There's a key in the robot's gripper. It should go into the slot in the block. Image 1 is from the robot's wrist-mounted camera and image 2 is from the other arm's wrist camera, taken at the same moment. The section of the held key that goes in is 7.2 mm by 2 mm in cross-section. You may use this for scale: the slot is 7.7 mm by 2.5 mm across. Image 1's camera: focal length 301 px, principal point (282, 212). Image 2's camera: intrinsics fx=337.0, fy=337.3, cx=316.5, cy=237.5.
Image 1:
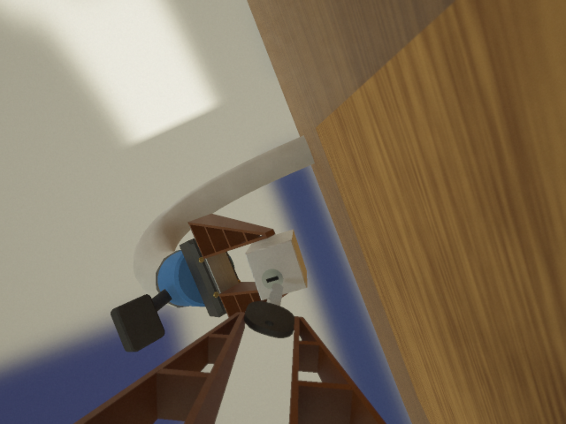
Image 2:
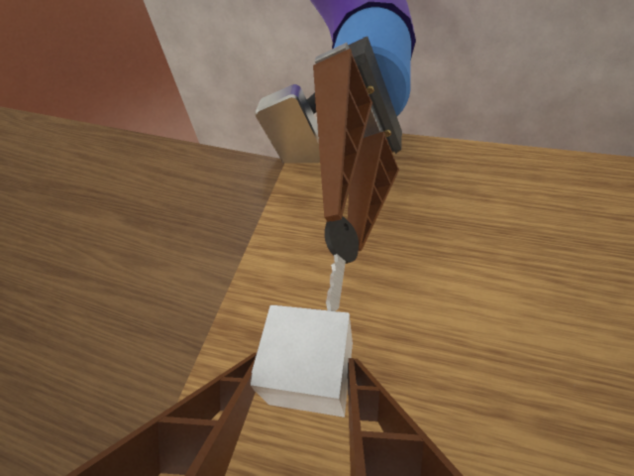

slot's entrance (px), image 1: (272, 279)
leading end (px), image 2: (330, 311)
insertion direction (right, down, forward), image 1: [0.07, -0.15, 0.99]
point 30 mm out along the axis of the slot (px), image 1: (266, 301)
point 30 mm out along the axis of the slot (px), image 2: (333, 261)
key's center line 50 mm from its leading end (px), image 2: (344, 222)
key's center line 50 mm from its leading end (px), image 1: (267, 330)
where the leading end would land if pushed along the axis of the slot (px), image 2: (328, 325)
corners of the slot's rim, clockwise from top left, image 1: (265, 279), (277, 275), (279, 279), (267, 282)
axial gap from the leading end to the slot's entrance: 6 mm
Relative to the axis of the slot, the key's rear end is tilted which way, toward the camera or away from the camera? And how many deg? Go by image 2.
0°
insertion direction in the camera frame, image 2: [-0.17, 0.79, -0.59]
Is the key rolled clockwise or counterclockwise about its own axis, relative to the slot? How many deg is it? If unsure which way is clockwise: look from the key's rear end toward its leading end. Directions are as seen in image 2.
clockwise, 34°
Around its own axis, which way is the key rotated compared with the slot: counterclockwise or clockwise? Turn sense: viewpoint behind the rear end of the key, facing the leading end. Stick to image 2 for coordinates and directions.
clockwise
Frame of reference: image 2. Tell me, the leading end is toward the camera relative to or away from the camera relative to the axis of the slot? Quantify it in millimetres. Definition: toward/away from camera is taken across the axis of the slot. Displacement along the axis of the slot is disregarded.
away, 3 mm
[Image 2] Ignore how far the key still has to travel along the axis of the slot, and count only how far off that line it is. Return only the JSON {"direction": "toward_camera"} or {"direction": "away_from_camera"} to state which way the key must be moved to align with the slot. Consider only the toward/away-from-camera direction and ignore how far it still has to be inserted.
{"direction": "toward_camera"}
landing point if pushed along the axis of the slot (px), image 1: (278, 281)
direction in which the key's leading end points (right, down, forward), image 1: [0.07, -0.15, 0.99]
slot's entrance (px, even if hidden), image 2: (323, 321)
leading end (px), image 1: (277, 284)
